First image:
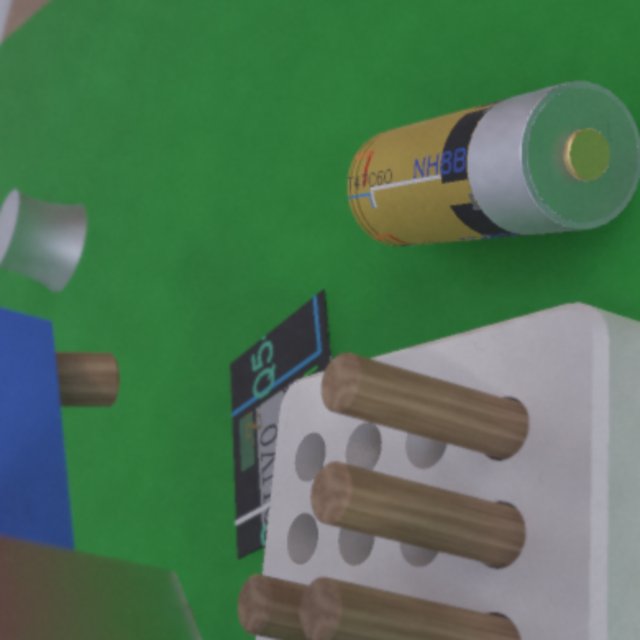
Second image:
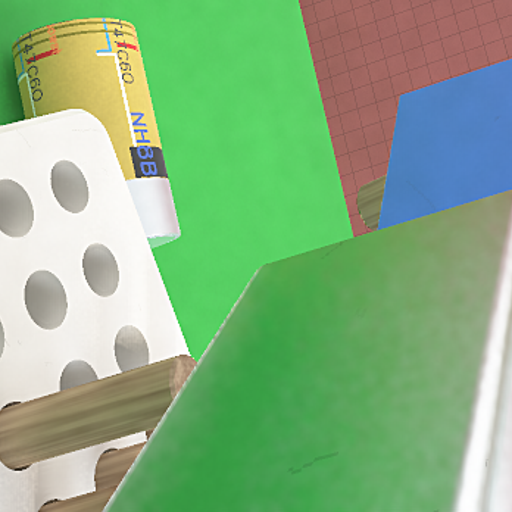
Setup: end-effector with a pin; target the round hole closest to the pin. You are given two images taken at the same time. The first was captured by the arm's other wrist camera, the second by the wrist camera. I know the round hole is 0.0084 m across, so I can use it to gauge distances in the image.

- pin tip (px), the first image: [112, 380]
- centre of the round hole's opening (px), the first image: [363, 449]
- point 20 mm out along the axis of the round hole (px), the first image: [249, 418]
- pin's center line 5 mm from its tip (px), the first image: [77, 379]
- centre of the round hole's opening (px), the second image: [101, 269]
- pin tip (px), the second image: [372, 209]
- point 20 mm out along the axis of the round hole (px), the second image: [218, 232]
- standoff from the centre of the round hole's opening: 44.0 mm
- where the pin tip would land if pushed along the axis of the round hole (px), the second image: [107, 294]
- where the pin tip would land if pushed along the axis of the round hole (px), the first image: [379, 451]
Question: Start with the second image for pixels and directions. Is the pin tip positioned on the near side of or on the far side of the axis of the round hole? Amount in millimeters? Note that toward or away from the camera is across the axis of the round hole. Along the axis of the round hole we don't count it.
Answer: near side, 0.2 mm
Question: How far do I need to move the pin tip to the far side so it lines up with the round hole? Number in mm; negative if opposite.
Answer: 0.2
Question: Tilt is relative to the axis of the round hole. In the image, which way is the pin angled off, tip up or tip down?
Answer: Tip down
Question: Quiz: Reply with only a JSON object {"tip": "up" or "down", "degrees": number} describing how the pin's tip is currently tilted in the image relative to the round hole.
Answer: {"tip": "down", "degrees": 6}
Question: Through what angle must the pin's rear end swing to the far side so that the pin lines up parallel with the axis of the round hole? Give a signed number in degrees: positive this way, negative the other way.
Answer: 13
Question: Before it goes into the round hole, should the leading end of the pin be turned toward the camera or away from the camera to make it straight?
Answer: toward
